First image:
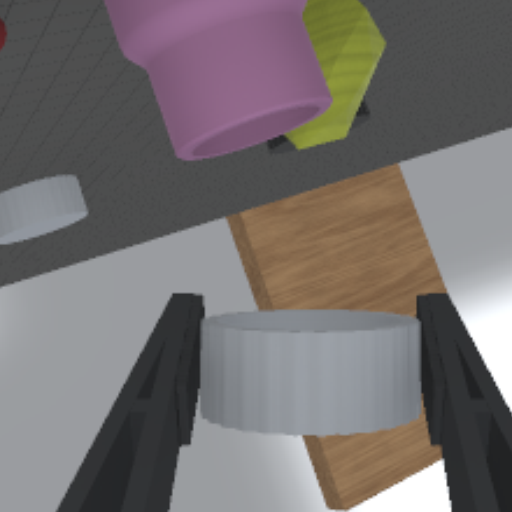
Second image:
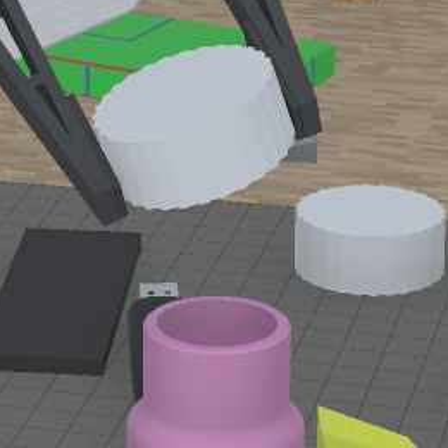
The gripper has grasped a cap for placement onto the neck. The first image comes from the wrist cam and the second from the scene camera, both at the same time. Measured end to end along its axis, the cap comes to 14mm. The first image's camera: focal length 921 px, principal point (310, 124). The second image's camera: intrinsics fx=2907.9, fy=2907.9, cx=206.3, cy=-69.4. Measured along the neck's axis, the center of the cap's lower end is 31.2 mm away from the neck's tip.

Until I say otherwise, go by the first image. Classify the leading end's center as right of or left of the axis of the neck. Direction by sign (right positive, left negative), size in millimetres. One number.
-2.0
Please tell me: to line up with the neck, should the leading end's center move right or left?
Right
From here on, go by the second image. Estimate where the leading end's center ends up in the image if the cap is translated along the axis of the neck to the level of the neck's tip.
(203, 318)
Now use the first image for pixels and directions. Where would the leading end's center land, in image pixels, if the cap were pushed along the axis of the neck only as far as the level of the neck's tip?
(244, 133)
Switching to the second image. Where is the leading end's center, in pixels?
(205, 158)
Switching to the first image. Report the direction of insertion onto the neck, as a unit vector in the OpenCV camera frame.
[-0.34, -0.93, 0.15]
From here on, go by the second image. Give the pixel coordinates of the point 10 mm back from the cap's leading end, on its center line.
(188, 111)
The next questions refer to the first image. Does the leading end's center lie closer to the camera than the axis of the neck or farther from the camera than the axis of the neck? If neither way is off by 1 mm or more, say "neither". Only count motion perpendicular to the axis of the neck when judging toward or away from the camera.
Closer
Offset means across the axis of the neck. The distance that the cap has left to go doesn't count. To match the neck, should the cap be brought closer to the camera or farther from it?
Farther
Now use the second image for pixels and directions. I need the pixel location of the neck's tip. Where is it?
(217, 322)
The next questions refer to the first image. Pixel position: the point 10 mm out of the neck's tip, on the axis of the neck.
(276, 189)
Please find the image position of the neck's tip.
(256, 131)
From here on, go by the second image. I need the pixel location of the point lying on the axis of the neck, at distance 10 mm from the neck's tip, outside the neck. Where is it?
(217, 271)
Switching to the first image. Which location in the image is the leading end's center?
(310, 319)
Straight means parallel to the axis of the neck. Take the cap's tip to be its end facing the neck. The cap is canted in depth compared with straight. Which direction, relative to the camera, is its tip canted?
Toward the camera
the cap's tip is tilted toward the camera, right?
yes
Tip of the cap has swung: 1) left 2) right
2
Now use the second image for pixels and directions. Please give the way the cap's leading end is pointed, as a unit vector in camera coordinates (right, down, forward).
[0.30, 0.87, 0.38]
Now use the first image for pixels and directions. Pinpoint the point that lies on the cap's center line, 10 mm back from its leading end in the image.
(310, 385)
